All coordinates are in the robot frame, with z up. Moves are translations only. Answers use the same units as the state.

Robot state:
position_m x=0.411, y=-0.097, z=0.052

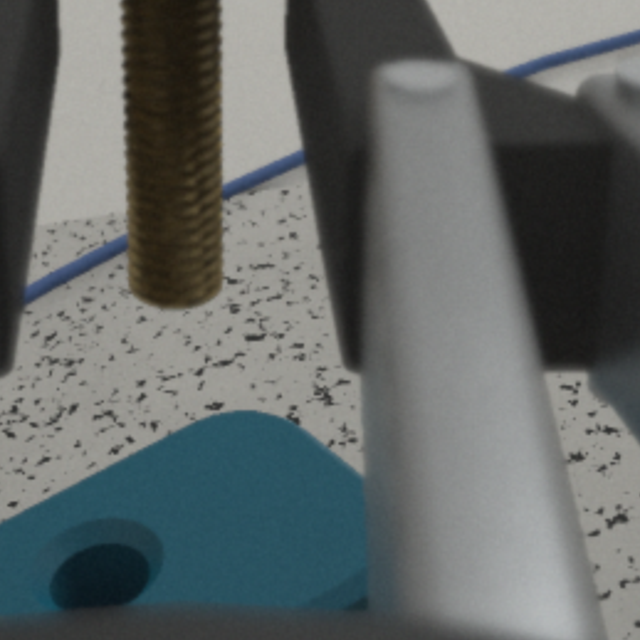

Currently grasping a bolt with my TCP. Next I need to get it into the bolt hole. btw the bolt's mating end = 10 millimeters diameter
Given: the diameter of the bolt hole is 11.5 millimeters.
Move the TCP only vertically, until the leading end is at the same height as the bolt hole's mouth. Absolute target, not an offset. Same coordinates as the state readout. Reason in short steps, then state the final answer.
Now at x=0.411, y=-0.097, z=0.052
Move by x=0.000, y=0.000, z=-0.035
x: 0.411 + 0.000 = 0.411
y: -0.097 + 0.000 = -0.097
z: 0.052 - 0.035 = 0.017
Final answer: x=0.411, y=-0.097, z=0.017
